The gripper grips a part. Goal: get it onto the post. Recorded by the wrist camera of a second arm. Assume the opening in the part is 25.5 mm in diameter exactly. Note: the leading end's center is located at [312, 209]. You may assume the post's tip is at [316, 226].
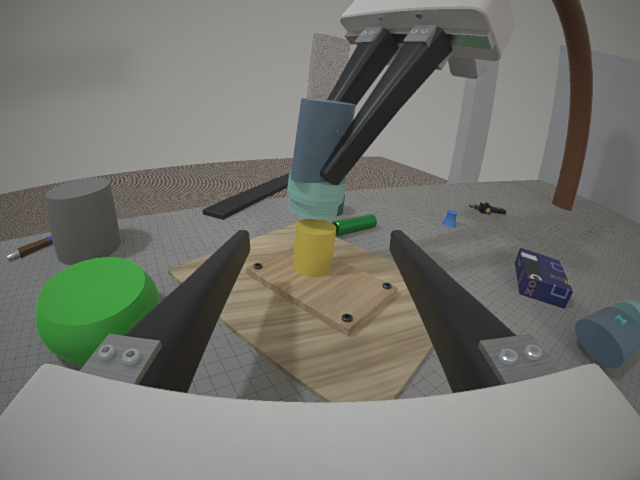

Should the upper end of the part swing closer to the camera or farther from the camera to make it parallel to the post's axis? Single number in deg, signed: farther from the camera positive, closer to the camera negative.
2
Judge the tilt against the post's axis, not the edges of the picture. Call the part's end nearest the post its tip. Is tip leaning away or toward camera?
away
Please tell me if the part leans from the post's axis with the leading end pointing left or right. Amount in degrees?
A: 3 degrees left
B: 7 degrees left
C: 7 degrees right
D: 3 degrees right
A
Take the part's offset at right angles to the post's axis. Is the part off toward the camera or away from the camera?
away from the camera
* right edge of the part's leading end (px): [336, 213]
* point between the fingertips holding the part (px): [313, 173]
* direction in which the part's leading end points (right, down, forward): [-0.15, 0.87, 0.46]
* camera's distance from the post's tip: 19.6 cm
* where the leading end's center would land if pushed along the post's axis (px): [311, 220]
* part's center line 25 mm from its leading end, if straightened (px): [316, 171]
